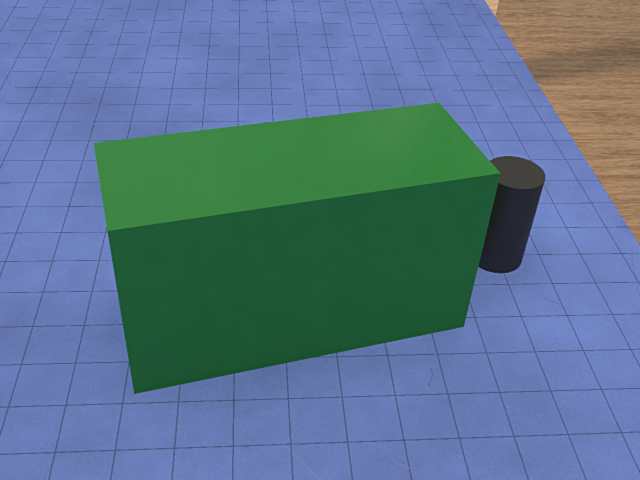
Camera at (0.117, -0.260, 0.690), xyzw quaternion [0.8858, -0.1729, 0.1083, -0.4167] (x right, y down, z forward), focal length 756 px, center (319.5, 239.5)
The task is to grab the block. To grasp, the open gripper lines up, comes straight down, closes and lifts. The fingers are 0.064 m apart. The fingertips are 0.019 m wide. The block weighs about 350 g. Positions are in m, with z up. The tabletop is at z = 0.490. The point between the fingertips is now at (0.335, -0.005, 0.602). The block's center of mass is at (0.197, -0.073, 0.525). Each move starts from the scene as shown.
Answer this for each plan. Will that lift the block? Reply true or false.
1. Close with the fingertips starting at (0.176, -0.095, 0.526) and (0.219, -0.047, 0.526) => false
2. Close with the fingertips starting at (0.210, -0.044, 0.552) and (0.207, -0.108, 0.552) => true
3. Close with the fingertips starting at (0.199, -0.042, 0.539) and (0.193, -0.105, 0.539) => true
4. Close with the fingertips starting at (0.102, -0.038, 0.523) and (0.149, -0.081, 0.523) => false
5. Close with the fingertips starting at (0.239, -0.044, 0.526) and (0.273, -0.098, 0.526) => false
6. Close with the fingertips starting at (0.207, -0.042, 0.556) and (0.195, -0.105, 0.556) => true
